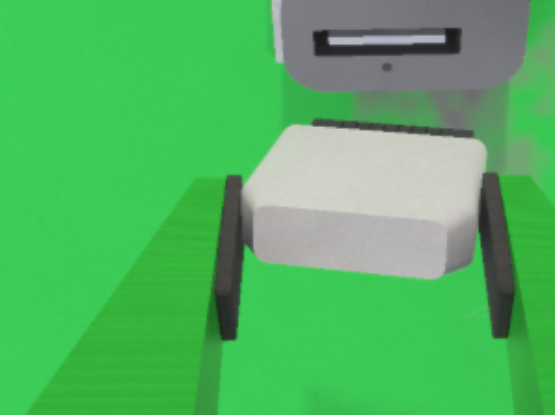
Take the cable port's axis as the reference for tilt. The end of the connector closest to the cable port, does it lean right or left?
It leans right.
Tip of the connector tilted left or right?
Right
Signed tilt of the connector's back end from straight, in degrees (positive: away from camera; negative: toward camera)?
-24.0°
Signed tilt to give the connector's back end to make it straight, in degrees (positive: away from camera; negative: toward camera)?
+24.0°
